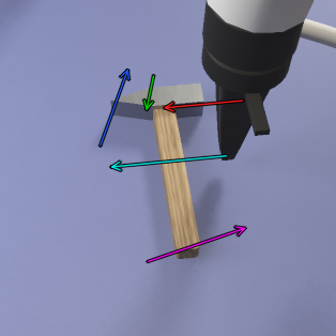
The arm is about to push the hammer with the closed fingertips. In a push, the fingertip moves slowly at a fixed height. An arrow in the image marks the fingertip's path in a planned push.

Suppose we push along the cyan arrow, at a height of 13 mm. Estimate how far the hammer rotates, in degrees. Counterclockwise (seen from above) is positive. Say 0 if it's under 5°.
-49
